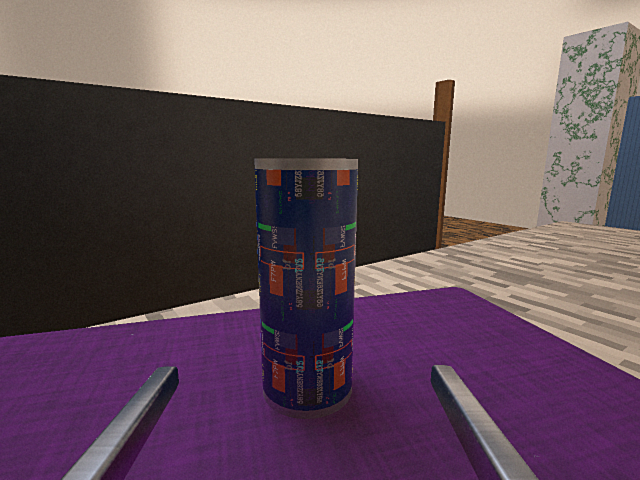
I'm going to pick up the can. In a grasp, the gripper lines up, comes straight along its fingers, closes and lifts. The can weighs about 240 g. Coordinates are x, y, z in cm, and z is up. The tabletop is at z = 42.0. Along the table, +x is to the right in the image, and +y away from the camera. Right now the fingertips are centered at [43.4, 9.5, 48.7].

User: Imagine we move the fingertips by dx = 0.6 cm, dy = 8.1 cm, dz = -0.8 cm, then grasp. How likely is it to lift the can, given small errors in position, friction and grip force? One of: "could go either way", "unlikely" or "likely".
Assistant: could go either way
